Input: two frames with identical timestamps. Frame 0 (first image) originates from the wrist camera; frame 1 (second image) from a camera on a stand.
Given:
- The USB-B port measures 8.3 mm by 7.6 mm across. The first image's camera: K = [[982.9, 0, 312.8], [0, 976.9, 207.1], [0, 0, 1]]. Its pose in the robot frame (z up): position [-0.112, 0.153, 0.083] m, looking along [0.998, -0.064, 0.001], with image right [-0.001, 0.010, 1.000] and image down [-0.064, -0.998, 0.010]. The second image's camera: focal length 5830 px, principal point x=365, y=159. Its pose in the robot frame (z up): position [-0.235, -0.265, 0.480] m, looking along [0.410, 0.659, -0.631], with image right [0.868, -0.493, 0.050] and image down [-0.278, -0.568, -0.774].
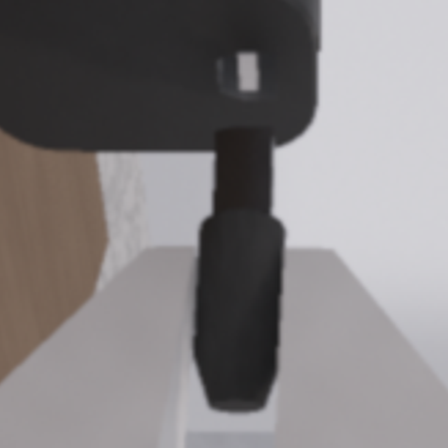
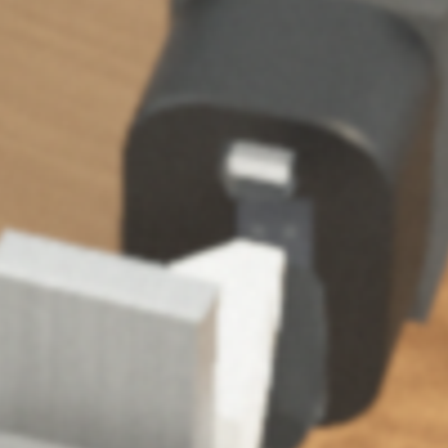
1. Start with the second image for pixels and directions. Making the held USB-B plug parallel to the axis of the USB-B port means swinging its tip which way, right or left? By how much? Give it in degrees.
14 deg right
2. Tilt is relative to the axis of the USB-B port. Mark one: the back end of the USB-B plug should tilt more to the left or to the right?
left
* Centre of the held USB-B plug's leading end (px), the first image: x=245, y=140
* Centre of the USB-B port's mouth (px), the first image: x=247, y=76
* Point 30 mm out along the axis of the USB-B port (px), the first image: x=234, y=263
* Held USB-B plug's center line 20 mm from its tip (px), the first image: x=240, y=286
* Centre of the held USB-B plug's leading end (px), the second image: x=272, y=224
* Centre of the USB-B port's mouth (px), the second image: x=256, y=173
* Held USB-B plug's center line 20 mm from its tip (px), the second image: x=274, y=343
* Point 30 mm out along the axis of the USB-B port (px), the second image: x=189, y=346
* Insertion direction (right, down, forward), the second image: [0.22, -0.61, 0.76]
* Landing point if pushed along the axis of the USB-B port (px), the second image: x=289, y=179
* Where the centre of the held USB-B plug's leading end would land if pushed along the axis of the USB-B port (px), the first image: x=248, y=96
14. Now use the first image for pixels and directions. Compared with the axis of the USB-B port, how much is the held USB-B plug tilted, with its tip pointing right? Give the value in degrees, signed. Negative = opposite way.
-2
